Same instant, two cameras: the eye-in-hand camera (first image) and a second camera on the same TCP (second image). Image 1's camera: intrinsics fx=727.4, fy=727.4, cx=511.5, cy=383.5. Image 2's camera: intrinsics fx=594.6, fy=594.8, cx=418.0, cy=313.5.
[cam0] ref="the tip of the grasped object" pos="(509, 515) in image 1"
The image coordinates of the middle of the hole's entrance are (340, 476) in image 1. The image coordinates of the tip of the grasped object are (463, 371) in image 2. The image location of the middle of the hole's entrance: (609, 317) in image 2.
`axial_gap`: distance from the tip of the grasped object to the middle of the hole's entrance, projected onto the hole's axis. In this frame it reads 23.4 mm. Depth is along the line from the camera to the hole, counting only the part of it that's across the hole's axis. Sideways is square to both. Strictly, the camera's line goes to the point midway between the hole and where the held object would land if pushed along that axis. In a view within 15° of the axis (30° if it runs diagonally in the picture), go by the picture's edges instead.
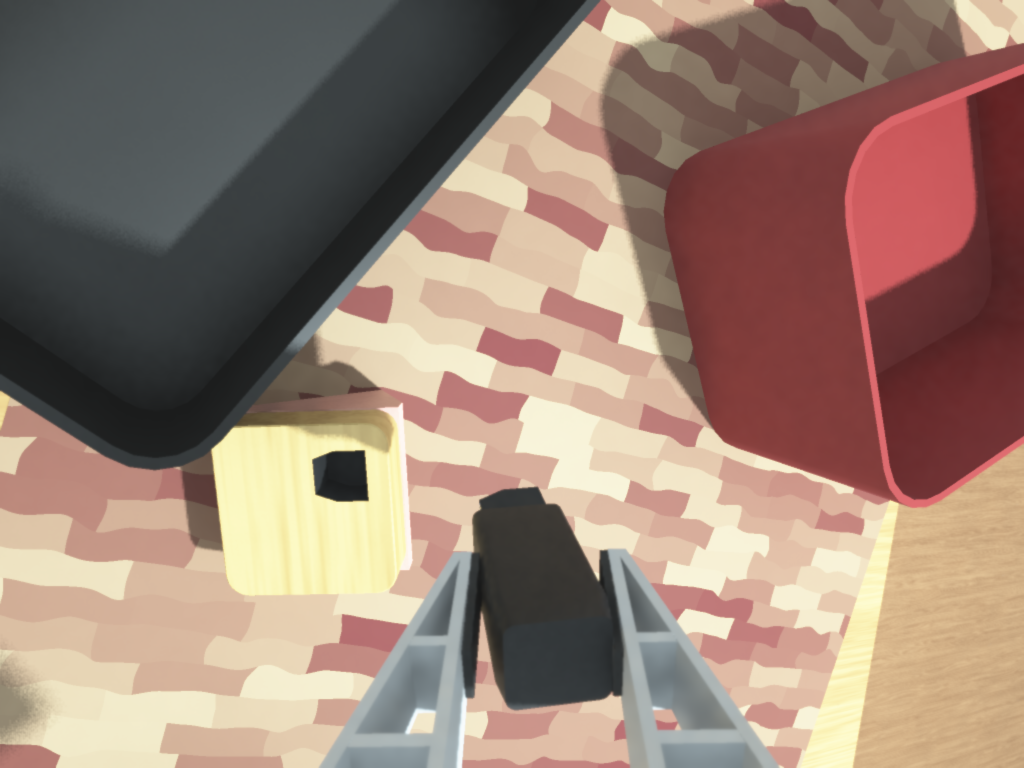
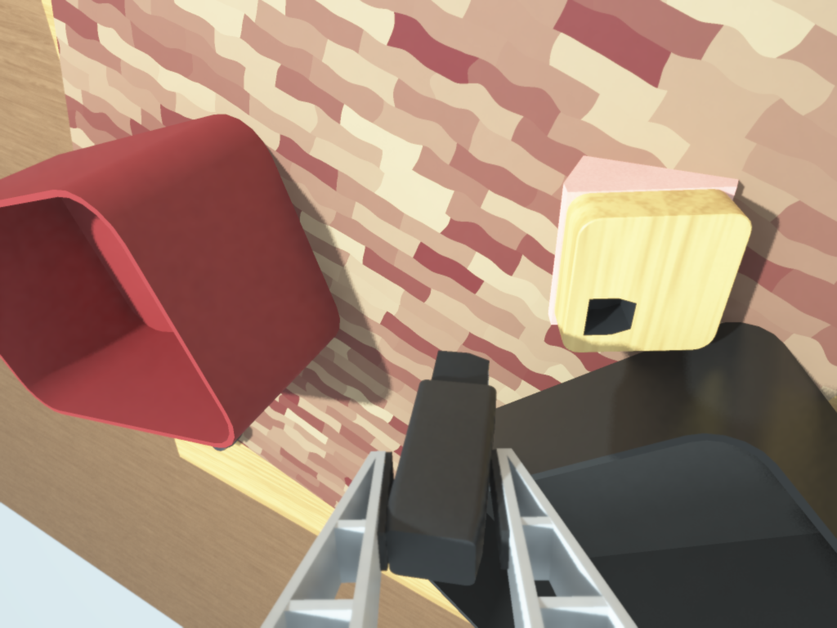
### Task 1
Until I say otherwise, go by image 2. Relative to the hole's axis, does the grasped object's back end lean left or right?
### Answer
left
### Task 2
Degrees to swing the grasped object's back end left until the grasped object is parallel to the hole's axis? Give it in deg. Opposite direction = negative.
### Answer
-8
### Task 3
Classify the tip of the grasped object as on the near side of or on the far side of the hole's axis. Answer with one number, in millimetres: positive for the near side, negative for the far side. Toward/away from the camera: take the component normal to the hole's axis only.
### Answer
13.0
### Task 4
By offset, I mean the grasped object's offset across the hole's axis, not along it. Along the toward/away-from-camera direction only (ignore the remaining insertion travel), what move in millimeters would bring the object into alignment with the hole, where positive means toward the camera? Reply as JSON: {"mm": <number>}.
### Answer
{"mm": -13.0}
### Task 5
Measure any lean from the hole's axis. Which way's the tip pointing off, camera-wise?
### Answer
Away from the camera.
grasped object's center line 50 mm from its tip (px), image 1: (554, 650)
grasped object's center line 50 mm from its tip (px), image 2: (433, 543)
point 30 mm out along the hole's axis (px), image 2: (639, 392)
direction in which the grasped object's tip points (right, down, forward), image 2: [0.18, -0.57, 0.80]
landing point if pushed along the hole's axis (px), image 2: (459, 315)
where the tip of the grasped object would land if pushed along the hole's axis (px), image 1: (512, 480)
